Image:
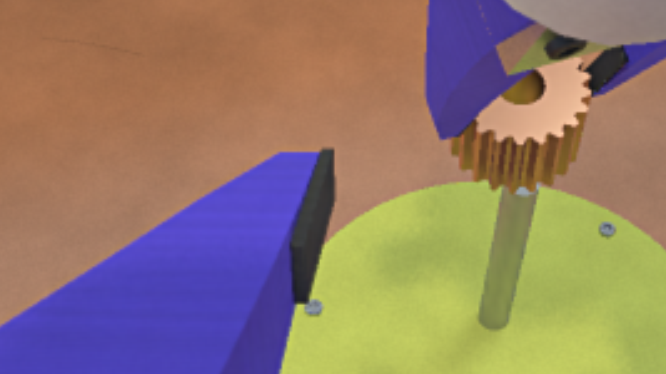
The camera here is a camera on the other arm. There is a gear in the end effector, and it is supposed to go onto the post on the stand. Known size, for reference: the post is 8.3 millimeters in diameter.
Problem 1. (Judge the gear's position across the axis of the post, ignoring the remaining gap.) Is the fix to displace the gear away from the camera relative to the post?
Yes
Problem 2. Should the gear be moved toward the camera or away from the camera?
away from the camera
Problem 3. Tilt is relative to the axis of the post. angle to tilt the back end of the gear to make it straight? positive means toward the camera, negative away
-11°
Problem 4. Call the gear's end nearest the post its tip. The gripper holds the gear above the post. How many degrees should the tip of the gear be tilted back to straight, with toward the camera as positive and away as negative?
+11°
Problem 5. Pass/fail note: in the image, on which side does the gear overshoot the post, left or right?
Left
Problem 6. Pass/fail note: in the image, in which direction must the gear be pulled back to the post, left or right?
Right
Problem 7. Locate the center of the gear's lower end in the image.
[513, 136]
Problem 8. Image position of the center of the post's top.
[522, 181]
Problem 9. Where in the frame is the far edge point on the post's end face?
[524, 168]
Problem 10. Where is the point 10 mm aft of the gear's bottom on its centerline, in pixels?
[517, 108]
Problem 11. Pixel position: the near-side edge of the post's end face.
[519, 195]
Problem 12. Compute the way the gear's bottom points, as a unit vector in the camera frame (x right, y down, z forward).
[0.01, 0.53, 0.85]
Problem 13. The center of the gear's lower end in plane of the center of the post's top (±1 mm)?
no
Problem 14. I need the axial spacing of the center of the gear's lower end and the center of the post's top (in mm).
23.8
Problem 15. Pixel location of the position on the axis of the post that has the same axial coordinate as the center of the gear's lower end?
[537, 107]
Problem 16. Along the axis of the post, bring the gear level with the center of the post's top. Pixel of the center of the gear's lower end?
[499, 210]
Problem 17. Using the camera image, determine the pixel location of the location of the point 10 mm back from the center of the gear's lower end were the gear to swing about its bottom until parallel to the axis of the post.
[520, 101]
